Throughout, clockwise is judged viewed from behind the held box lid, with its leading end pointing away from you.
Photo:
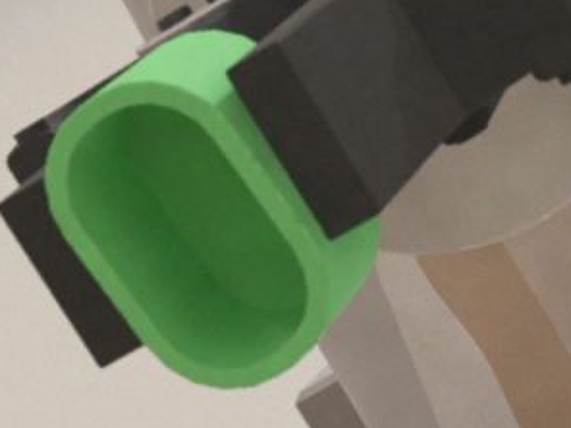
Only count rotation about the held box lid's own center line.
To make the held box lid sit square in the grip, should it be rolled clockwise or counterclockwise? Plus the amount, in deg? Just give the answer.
Counterclockwise, 4 degrees
